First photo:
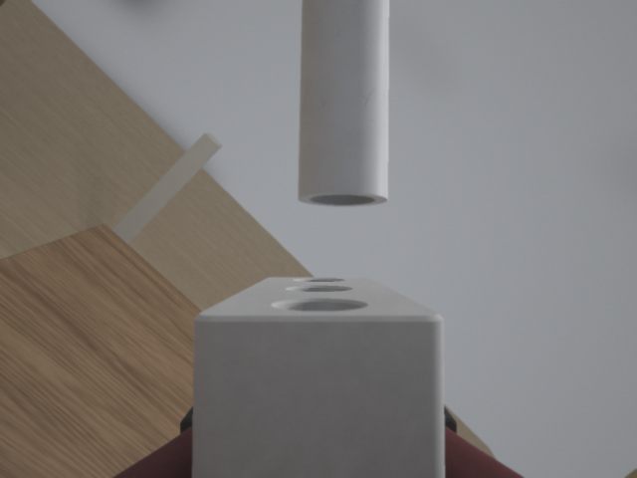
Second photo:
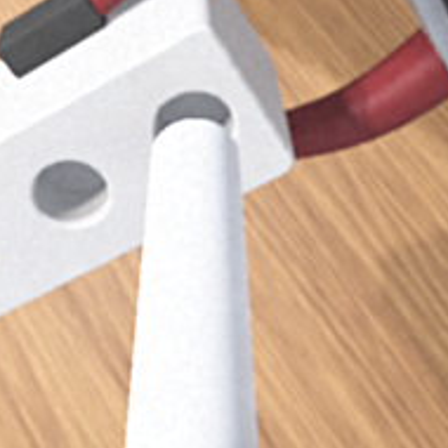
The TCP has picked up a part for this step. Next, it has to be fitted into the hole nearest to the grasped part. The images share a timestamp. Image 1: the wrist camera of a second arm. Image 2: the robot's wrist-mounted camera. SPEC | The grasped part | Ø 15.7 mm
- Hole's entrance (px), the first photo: [319, 304]
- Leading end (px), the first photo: [342, 200]
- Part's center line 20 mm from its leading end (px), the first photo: [343, 89]
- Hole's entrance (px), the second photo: [194, 128]
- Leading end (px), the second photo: [196, 157]
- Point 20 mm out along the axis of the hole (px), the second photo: [197, 183]
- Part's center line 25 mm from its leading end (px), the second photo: [195, 240]
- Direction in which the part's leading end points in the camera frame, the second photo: [0.04, -0.53, 0.85]
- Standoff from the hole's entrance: 18.5 mm
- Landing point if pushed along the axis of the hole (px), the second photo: [193, 108]
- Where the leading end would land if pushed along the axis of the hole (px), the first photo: [342, 305]
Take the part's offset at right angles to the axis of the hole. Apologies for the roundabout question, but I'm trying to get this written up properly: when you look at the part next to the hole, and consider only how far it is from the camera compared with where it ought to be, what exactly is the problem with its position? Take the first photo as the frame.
It's too close to the camera
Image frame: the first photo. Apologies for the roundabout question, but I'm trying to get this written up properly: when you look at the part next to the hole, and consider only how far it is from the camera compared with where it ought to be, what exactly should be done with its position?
Move it farther from the camera
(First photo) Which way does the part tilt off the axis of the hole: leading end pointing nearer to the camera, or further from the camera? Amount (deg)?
Nearer, 2°
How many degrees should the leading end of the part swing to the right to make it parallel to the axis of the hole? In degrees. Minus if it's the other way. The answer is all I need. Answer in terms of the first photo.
1
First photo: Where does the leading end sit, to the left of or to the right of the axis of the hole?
Right
